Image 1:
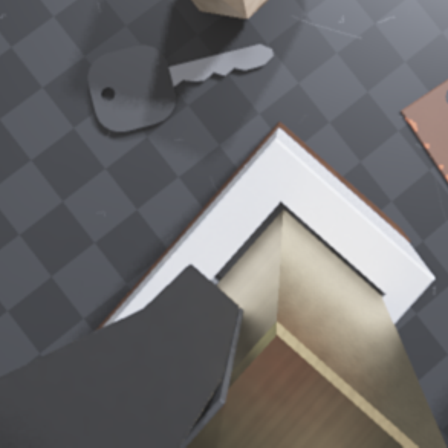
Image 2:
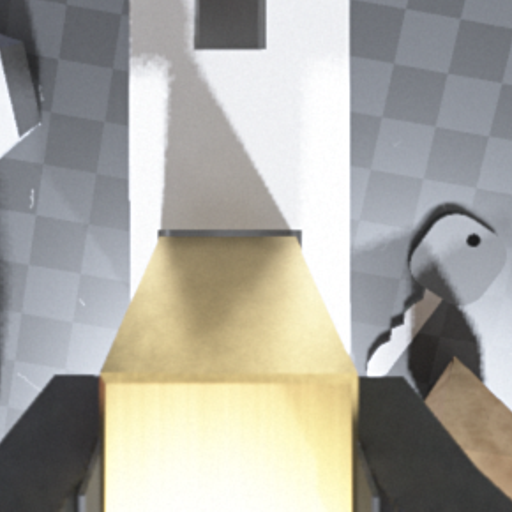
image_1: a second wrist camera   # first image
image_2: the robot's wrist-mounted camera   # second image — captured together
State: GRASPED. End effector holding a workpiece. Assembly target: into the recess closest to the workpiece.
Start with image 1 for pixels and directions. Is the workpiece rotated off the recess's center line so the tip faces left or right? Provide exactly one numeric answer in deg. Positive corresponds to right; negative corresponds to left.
0
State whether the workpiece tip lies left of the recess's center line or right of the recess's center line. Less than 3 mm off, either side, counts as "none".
none
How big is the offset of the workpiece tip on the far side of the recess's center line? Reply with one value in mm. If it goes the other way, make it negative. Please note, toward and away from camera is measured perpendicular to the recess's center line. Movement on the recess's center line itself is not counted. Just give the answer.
0
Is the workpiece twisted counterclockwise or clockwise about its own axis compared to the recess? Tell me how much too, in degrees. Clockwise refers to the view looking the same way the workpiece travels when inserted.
0°
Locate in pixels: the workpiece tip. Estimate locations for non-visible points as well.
[289, 301]
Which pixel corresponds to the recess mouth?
[287, 299]
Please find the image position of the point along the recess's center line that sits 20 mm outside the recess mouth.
[286, 335]
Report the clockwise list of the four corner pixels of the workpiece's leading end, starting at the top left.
[283, 214], [376, 296], [294, 388], [202, 306]
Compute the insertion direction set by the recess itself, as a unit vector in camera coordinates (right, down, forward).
[0.01, -0.01, 1.00]
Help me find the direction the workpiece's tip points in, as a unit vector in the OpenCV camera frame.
[0.01, 0.00, 1.00]
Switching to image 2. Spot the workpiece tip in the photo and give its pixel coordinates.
[227, 303]
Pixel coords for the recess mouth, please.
[230, 302]
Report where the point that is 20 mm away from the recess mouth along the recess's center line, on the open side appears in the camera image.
[230, 338]
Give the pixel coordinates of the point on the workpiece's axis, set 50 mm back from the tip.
[228, 425]
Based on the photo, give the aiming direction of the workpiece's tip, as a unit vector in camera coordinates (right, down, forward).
[0.01, -0.01, 1.00]
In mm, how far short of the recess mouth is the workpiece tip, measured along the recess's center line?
0 mm
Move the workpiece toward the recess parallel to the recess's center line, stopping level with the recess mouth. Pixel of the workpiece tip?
[227, 302]
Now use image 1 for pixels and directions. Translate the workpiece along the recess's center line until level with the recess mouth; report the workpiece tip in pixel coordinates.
[289, 301]
